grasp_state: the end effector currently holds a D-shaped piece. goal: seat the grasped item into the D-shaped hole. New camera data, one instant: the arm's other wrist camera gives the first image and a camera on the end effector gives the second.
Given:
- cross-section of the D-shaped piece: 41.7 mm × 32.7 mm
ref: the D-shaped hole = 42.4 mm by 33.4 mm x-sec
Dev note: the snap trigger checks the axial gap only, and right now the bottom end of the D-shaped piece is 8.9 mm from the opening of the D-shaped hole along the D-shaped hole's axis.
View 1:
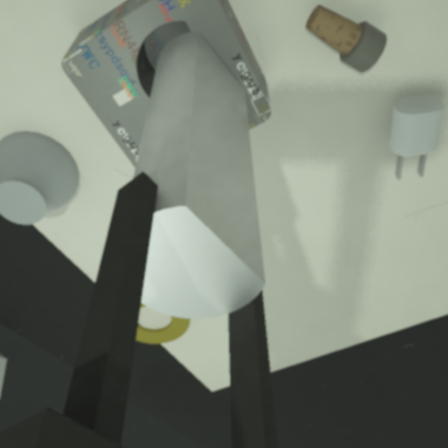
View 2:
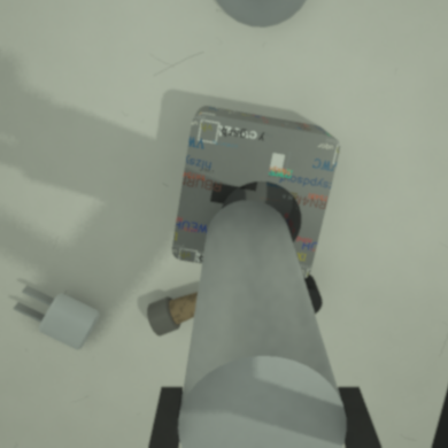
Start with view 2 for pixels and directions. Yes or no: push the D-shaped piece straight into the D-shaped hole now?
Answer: No. Roll the D-shaped piece 10° clockwise, as seen from its rear end. Shift the D-shaped piece 7.7 mm to the right and 5.7 mm nearer to the camera. Then guide it straight in.
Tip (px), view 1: [201, 79]
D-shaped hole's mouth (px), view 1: [181, 69]
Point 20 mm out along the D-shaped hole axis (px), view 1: [178, 87]
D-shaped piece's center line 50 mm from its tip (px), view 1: [199, 133]
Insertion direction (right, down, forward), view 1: [0.04, -0.68, 0.73]
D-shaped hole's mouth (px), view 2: [260, 221]
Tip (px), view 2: [248, 240]
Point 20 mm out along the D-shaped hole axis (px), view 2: [263, 235]
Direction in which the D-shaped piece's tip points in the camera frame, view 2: [0.00, -0.26, 0.97]
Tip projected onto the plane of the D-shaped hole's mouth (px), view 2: [247, 233]
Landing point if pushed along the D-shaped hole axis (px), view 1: [201, 71]
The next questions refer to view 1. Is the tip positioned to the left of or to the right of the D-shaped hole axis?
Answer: Right
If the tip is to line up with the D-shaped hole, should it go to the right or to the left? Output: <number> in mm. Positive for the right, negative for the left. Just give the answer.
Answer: -9.6
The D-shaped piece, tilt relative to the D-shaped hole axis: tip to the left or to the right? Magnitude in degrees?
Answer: Left, 1°
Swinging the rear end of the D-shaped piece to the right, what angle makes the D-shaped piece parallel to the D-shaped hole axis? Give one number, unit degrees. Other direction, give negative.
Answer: -1
